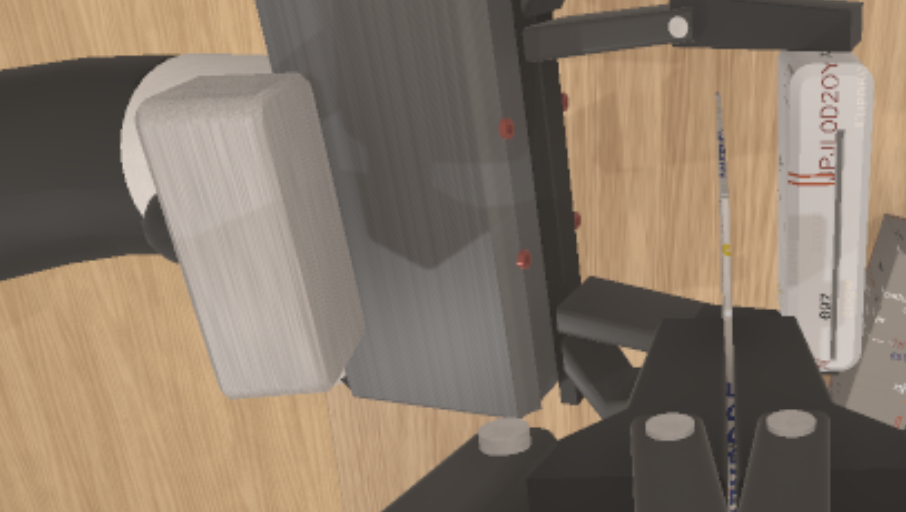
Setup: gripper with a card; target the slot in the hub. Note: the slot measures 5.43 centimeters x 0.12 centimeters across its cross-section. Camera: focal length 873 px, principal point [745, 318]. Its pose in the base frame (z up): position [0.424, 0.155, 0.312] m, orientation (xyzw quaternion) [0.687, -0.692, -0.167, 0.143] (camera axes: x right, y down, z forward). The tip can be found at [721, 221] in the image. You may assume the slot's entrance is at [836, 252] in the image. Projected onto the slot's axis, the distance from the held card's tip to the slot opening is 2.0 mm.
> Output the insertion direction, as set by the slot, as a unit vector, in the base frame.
[0.01, 0.06, -1.00]
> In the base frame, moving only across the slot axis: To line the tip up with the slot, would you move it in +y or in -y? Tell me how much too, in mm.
25.2 mm -y
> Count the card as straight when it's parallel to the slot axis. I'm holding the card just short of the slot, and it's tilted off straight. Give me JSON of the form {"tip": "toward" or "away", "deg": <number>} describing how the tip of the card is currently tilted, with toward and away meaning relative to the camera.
{"tip": "away", "deg": 3}
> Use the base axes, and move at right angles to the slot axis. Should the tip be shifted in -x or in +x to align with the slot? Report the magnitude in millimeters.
8.6 mm -x
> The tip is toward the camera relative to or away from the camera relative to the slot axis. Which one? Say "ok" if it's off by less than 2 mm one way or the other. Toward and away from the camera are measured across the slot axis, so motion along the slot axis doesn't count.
Toward
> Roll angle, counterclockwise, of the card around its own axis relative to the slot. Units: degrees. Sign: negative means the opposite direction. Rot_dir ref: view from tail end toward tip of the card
0
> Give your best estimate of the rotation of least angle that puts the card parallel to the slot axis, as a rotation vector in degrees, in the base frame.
[0, -4, 0]
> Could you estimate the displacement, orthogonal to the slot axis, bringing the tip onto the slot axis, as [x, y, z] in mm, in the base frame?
[-8.6, -25.2, -1.7]
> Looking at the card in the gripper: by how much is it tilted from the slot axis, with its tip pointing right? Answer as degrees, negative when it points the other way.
-1
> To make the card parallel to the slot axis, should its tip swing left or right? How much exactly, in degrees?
1° right
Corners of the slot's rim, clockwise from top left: [837, 136], [843, 136], [835, 356], [830, 356]
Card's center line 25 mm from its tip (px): [723, 258]
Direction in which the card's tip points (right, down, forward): [-0.04, -0.38, 0.93]
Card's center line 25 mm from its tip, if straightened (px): [722, 265]
